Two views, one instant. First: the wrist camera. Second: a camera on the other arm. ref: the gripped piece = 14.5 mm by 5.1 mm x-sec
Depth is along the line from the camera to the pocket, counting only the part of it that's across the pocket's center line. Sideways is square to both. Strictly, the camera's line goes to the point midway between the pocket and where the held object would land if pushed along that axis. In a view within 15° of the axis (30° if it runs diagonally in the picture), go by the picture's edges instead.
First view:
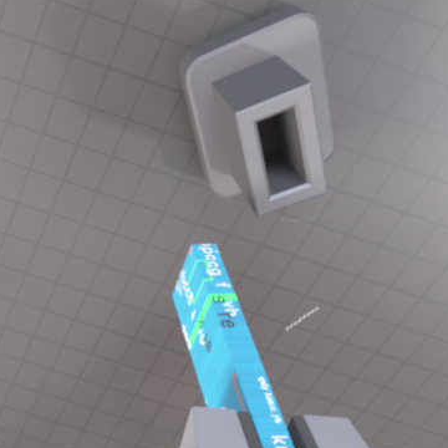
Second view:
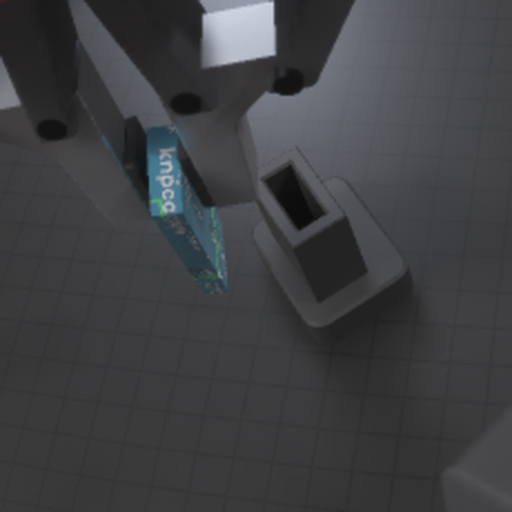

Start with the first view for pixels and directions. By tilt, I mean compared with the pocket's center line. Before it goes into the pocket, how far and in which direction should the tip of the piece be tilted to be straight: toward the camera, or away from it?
18.3° away from the camera
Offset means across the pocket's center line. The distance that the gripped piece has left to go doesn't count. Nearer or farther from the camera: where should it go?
nearer
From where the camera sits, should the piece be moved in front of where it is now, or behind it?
in front
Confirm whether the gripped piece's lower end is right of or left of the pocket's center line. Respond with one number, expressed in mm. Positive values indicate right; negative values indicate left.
-25.4
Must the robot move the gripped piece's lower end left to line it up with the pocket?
No
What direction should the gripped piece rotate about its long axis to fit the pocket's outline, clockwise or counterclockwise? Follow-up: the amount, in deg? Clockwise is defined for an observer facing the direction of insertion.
Counterclockwise, 25.7 degrees
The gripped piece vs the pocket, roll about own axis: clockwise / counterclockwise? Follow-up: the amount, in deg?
Clockwise, 25.7 degrees
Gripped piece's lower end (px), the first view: [193, 270]
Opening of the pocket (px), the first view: [283, 154]
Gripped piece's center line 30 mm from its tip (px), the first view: [230, 379]
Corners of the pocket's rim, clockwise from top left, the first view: [257, 123], [295, 107], [308, 184], [271, 197]
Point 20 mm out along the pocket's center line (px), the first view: [311, 187]
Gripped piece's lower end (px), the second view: [213, 258]
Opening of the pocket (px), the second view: [293, 195]
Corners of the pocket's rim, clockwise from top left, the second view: [263, 178], [290, 162], [325, 212], [297, 229]
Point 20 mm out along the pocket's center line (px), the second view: [272, 145]
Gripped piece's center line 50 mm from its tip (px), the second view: [174, 188]
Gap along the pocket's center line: 13.5 mm
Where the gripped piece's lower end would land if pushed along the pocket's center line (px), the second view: [231, 288]
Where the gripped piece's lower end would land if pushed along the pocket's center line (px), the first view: [183, 244]
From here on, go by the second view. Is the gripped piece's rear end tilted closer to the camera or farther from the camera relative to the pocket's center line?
Closer
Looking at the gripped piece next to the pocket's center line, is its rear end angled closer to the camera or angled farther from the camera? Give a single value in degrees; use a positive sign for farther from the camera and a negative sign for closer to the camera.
-18.5
